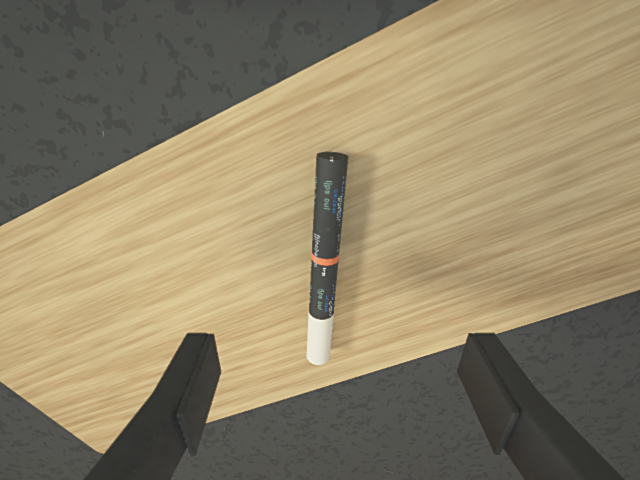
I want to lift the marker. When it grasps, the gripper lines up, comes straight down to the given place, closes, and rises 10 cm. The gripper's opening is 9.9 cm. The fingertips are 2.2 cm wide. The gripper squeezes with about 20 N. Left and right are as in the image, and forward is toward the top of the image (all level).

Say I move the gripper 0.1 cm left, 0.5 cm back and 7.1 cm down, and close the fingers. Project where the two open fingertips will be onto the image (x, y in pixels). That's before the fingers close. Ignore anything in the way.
(249, 266) and (412, 267)

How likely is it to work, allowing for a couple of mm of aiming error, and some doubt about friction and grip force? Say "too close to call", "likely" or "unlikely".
likely

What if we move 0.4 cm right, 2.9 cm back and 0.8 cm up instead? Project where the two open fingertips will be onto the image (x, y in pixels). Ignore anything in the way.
(232, 415) and (463, 414)

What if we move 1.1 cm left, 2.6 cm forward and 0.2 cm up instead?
(176, 304) and (449, 304)
